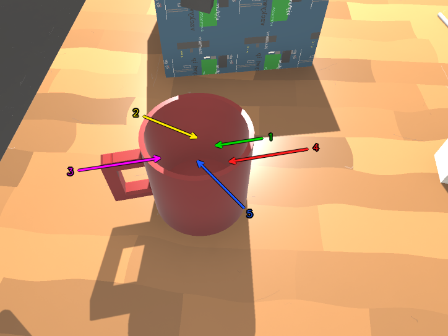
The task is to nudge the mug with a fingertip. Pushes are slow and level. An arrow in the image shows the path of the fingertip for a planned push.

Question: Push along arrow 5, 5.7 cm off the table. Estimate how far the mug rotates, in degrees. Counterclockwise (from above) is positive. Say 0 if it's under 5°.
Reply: 0
